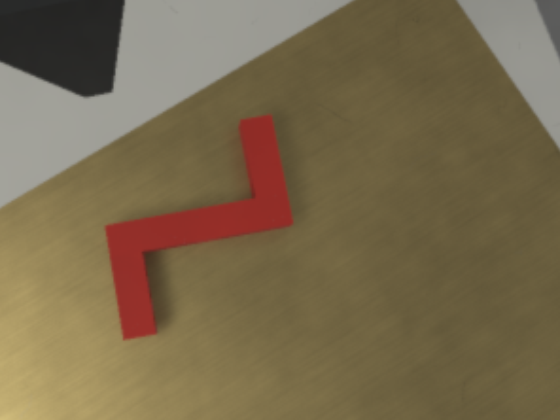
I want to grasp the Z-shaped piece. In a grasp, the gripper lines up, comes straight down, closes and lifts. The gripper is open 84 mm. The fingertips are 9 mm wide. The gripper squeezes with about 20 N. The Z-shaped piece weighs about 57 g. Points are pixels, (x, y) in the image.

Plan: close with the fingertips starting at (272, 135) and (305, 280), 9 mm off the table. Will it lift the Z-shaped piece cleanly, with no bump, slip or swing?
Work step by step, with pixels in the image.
Way in: a finger hits the Z-shaped piece at (274, 130).
Answer: No
